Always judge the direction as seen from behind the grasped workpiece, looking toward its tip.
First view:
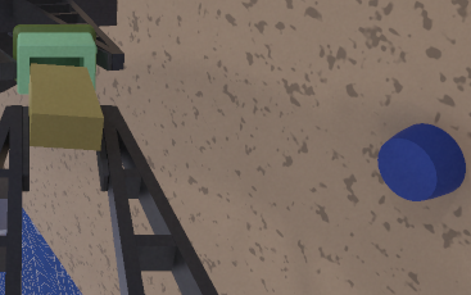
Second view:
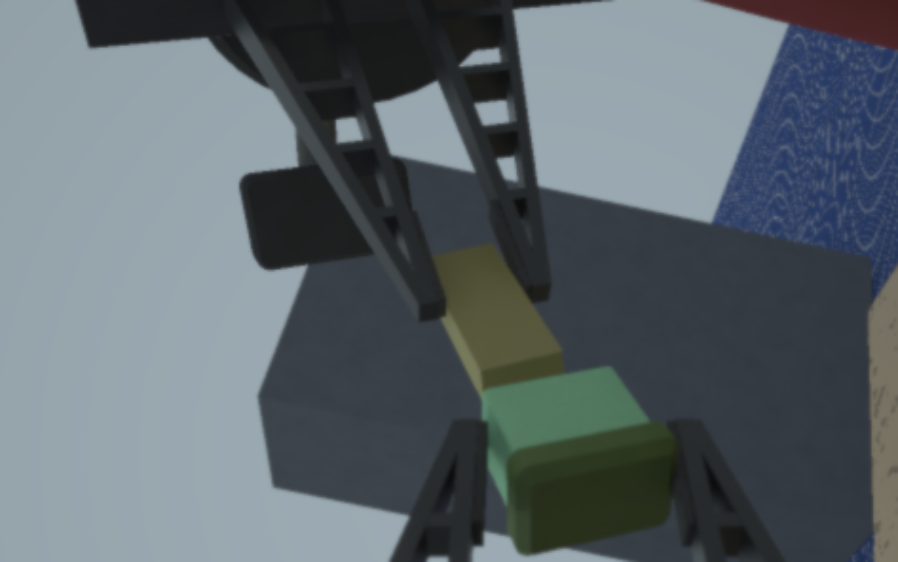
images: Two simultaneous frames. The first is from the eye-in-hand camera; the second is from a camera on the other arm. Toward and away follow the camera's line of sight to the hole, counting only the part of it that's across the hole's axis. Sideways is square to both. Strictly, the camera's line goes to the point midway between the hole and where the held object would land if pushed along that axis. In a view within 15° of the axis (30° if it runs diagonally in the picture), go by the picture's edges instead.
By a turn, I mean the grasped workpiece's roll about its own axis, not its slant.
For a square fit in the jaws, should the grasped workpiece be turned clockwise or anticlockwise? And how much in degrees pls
anticlockwise, 4 degrees
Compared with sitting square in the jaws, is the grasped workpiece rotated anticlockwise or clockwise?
clockwise
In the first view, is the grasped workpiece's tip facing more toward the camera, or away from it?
away
